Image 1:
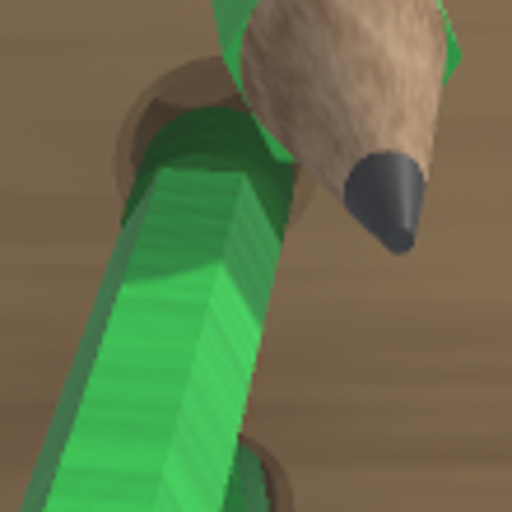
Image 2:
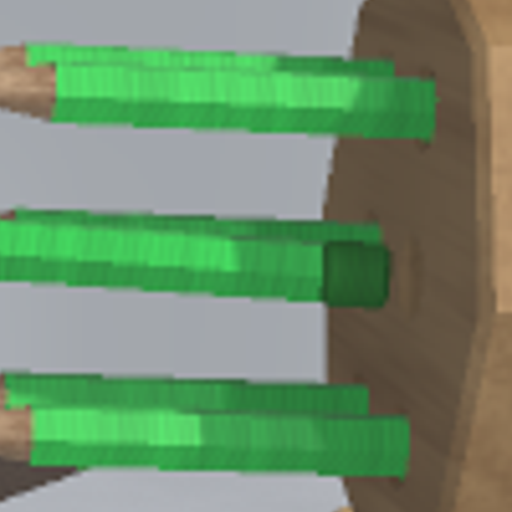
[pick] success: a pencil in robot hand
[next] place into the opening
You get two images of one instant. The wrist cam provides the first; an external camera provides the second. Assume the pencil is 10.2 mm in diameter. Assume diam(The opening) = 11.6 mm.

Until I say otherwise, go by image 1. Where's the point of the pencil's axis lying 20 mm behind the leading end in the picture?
(181,302)

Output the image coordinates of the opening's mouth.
(218,160)

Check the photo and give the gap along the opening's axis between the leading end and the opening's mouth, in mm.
3.5

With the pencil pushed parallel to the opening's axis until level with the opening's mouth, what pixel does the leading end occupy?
(213,159)

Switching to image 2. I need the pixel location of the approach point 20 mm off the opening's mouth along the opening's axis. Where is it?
(283,273)

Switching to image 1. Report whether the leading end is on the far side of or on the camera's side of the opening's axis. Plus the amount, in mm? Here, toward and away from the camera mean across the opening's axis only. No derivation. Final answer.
0.1 mm to the camera's side

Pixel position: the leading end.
(217,179)

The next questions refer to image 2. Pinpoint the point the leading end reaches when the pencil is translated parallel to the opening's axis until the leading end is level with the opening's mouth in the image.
(410,277)

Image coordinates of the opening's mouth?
(410,278)

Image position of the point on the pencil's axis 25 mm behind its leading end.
(225,265)

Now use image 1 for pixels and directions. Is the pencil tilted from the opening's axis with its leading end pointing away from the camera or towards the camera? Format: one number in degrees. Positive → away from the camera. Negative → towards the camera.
+3

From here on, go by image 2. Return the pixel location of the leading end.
(388,276)

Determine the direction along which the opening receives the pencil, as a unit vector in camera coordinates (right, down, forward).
[0.99, 0.04, 0.15]

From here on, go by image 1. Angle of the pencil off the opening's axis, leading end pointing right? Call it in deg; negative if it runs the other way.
+10

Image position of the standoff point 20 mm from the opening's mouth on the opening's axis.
(240,283)

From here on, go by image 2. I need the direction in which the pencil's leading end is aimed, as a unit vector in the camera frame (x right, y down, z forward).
[1.00, 0.07, -0.02]

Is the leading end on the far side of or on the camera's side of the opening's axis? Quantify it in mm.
0.3 mm to the far side

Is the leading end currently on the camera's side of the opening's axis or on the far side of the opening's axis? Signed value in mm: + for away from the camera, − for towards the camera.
+0.3
